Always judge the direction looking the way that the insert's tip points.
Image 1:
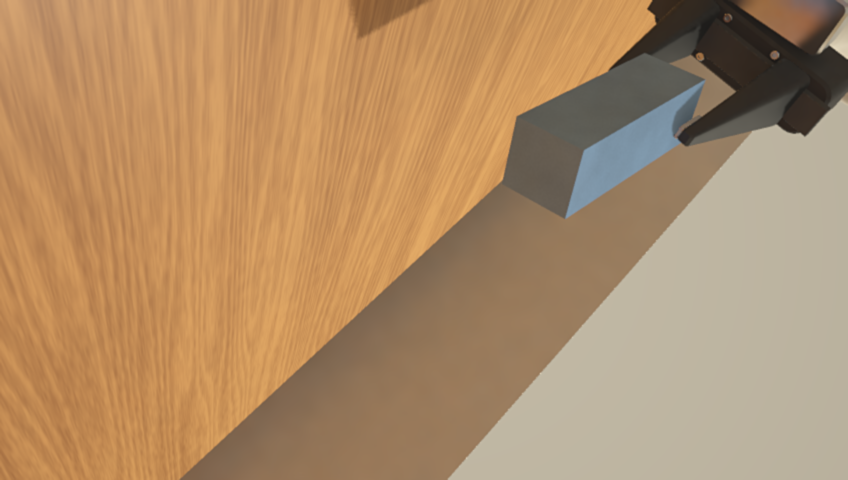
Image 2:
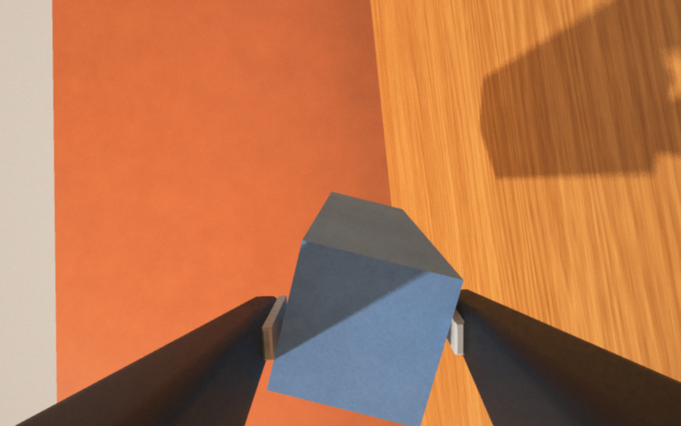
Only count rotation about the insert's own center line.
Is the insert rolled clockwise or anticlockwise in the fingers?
Clockwise
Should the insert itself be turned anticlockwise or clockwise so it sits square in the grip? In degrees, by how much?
16.5 degrees anticlockwise
